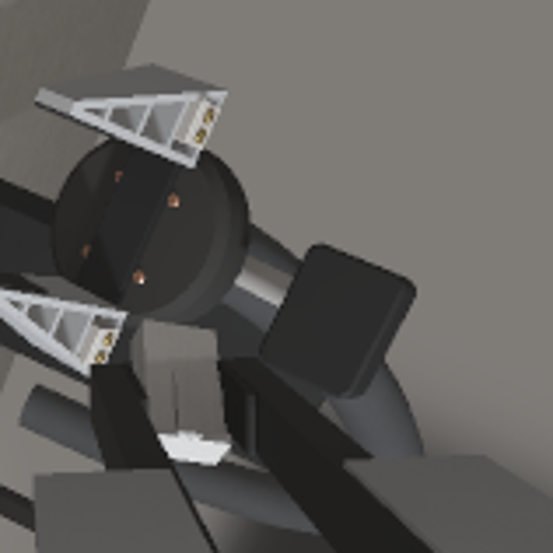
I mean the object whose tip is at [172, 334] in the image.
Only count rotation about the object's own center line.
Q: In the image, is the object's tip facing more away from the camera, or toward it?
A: away

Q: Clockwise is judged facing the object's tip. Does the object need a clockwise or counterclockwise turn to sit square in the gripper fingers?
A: clockwise
